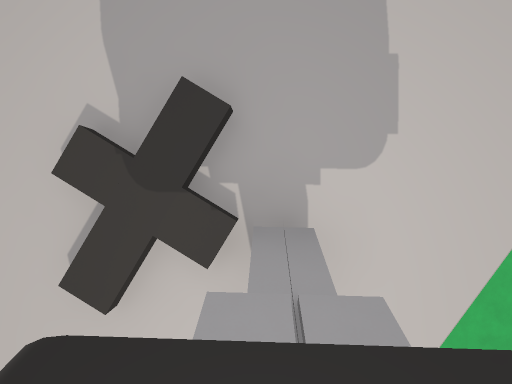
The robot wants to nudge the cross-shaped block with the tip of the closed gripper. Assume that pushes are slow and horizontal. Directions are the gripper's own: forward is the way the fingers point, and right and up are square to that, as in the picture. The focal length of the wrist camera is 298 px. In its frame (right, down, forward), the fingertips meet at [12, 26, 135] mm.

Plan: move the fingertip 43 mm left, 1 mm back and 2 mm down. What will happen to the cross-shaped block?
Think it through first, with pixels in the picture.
The push goes from [282, 248] to [189, 249].
In the picture, it goes mostly left.
The center of mass is at [147, 196].
The push's line passes below the center of mass.
Pushing left, below the center of mass, turns it clockwise.
Answer: It slides, and turns clockwise by about 20° (seen from above).

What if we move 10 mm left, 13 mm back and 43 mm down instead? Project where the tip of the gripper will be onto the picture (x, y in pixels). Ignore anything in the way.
[258, 343]

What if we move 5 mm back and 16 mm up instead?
[284, 220]
